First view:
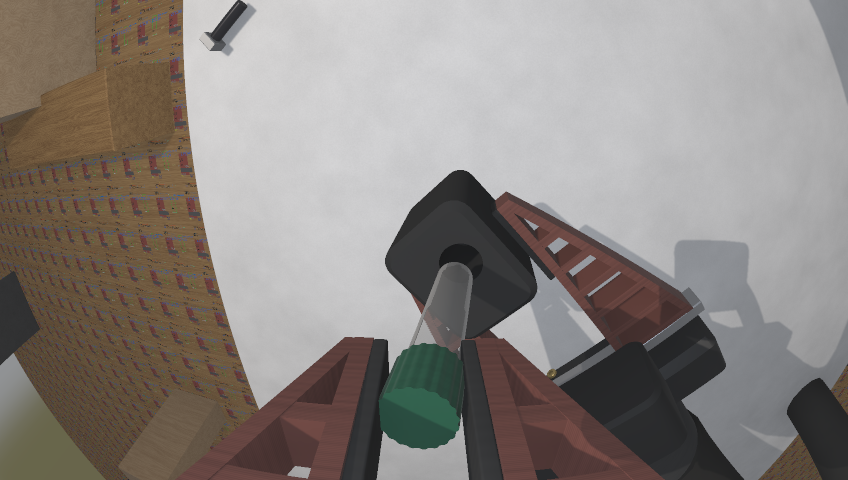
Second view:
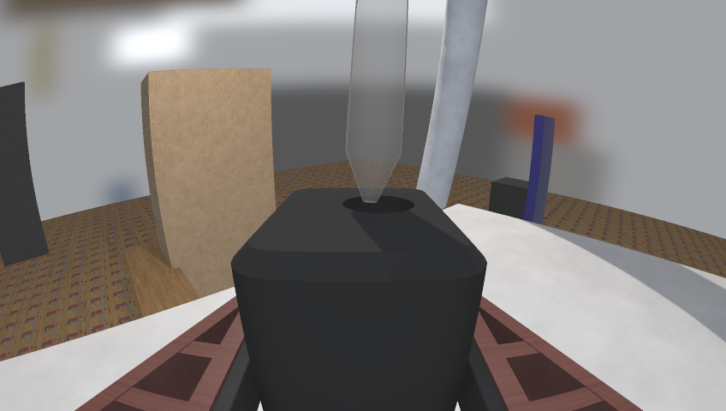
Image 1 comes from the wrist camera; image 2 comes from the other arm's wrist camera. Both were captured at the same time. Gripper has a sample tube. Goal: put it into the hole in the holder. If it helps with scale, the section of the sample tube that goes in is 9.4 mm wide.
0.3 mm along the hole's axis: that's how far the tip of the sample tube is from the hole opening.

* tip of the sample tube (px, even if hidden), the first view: (457, 268)
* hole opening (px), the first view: (460, 263)
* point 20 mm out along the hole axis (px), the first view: (456, 301)
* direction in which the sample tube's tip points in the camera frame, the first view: [0.18, -0.29, 0.94]
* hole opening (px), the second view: (378, 203)
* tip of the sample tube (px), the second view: (369, 201)
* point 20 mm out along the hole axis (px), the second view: (379, 85)
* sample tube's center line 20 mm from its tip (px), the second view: (377, 85)
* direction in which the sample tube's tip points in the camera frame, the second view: [-0.06, 0.99, 0.16]
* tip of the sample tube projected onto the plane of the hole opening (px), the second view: (369, 203)
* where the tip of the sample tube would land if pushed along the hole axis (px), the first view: (457, 267)

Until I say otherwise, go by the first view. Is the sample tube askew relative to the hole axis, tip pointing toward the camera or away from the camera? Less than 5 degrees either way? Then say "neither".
away

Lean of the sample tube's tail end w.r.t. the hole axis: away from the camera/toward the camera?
toward

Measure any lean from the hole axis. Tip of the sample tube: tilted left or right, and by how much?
Right by 2°

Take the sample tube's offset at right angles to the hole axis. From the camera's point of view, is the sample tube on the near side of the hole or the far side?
The far side.

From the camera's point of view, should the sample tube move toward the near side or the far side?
Toward the near side.
